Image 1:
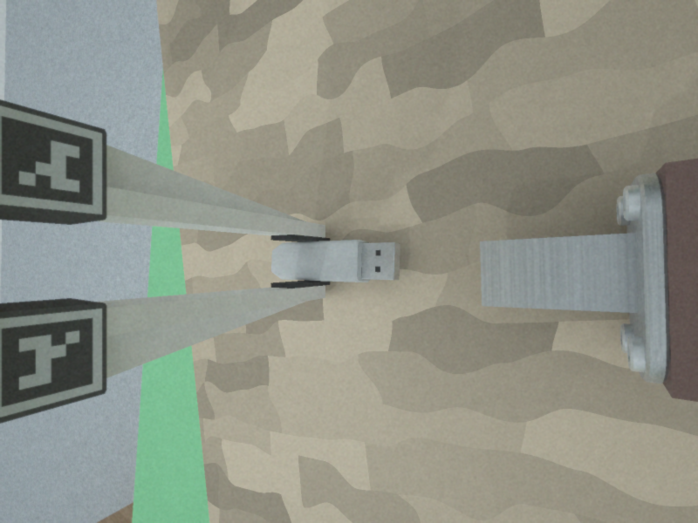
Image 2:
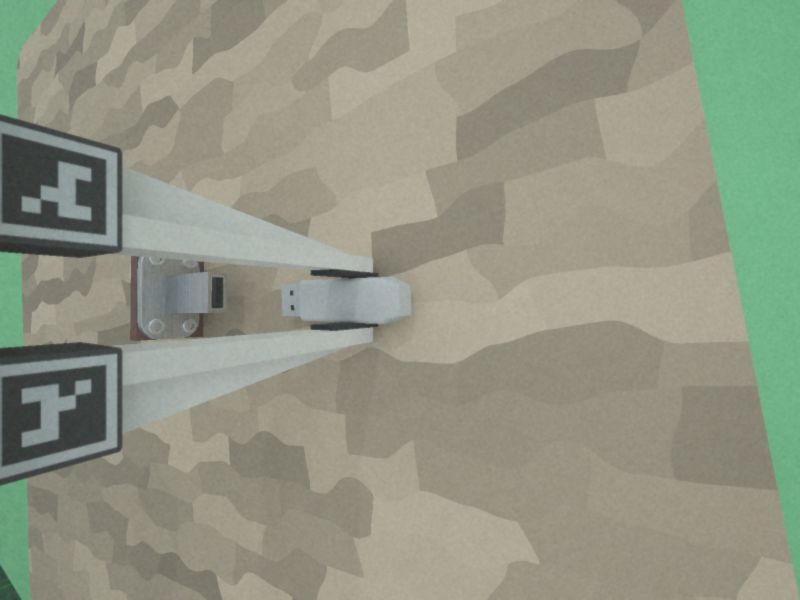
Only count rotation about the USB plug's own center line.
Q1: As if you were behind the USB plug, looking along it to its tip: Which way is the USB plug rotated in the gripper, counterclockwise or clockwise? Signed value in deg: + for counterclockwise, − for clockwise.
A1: 3
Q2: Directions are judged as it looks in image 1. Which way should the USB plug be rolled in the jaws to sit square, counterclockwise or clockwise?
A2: counterclockwise
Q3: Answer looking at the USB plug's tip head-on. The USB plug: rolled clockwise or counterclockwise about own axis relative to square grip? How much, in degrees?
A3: clockwise, 3°
